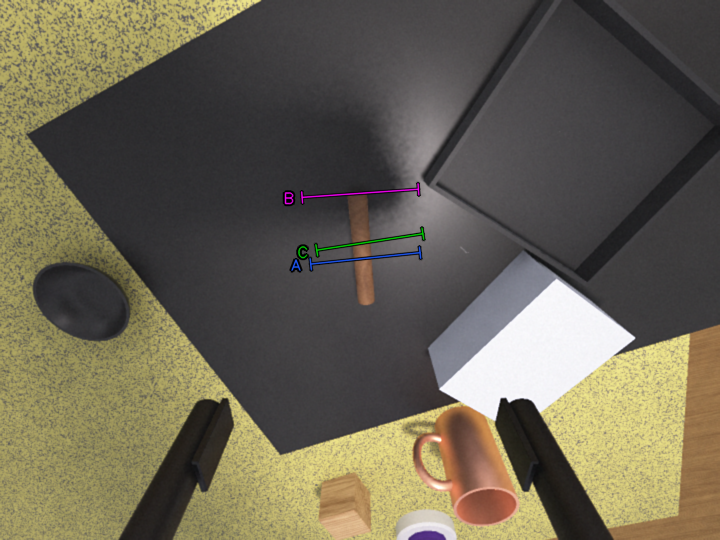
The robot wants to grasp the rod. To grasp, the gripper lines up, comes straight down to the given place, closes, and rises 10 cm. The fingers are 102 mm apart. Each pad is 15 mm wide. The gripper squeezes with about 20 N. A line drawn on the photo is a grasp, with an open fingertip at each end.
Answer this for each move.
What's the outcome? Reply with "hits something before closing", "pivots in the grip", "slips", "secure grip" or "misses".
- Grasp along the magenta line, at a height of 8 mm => hits something before closing
